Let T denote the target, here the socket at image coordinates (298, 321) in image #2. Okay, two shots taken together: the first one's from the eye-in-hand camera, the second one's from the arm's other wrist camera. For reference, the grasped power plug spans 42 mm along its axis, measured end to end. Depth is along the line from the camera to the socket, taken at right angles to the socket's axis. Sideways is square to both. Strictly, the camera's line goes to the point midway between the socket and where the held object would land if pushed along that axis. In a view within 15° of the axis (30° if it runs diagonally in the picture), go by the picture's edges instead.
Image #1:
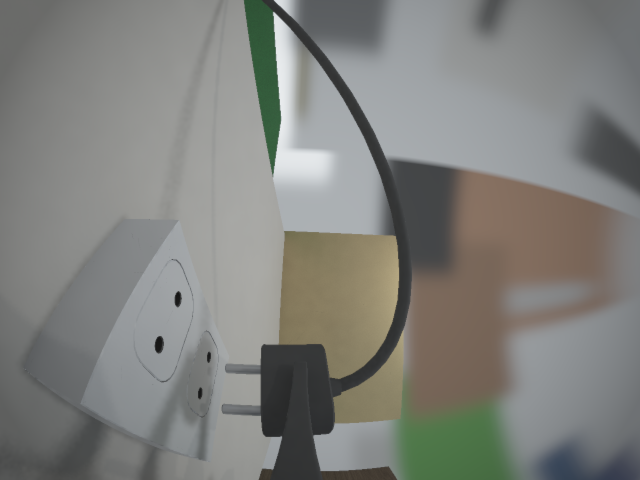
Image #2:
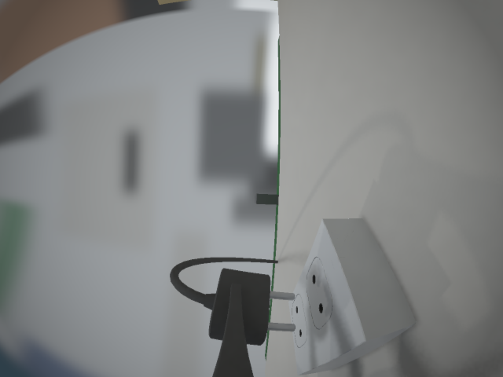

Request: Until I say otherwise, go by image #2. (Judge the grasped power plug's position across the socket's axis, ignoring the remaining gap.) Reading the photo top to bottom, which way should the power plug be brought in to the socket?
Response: Toward the bottom
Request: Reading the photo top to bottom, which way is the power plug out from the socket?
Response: Toward the top
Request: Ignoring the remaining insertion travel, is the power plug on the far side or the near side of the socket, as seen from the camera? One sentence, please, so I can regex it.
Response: It is on the near side.
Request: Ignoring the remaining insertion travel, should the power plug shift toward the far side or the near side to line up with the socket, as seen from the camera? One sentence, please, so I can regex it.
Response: It should shift toward the far side.
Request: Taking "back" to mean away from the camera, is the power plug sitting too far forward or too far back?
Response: too far forward
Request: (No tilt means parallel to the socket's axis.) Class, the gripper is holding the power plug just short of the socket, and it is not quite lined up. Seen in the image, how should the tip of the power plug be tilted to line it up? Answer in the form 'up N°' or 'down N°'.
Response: up 7°
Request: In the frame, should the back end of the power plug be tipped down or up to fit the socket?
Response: down
